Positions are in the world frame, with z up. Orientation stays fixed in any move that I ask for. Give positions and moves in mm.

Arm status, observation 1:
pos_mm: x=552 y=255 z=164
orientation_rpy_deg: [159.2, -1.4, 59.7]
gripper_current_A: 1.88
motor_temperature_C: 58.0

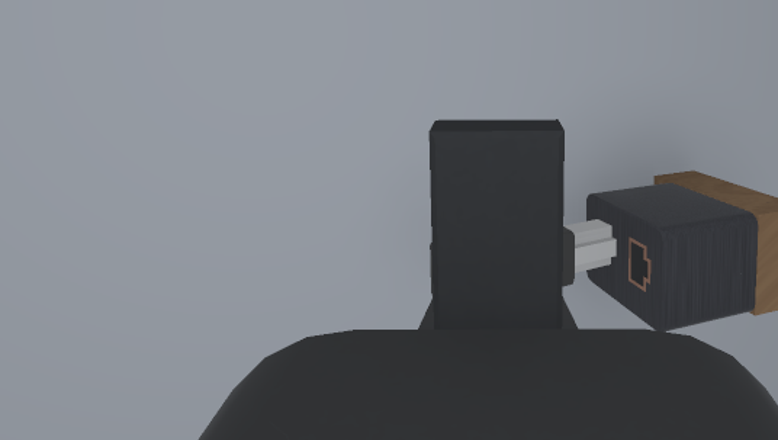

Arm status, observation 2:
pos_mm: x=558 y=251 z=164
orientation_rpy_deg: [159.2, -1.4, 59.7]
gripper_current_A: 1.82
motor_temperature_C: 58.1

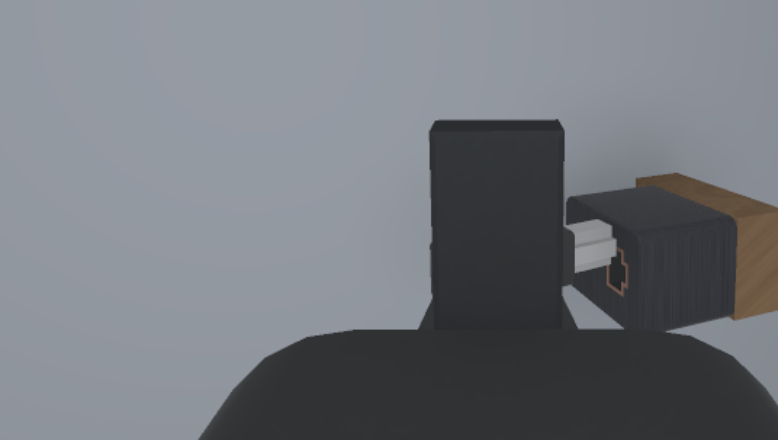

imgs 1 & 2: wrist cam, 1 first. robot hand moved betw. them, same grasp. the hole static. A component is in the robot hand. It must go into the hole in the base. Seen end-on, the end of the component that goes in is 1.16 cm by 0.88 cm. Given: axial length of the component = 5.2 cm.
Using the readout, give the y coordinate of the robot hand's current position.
251
